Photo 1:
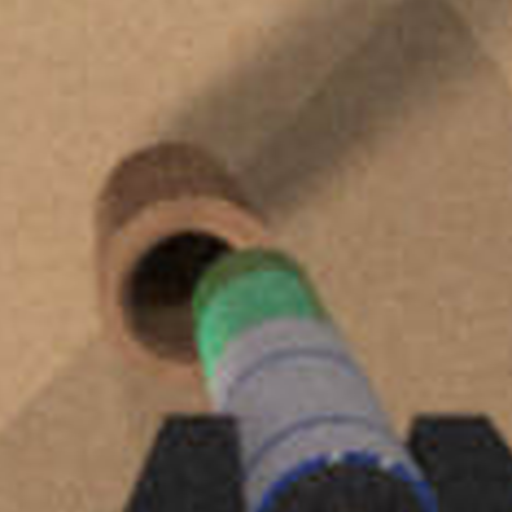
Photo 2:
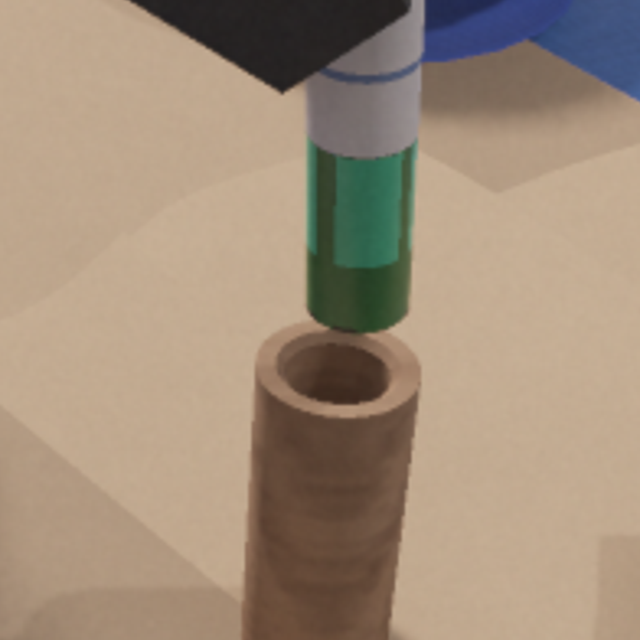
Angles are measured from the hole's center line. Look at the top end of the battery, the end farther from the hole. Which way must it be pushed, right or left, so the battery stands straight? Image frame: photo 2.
Right
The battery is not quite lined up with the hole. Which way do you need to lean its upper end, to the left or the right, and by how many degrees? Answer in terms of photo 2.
To the right, 3°
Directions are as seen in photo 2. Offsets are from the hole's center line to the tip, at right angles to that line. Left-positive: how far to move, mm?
1 mm
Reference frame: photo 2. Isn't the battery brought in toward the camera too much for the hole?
Yes
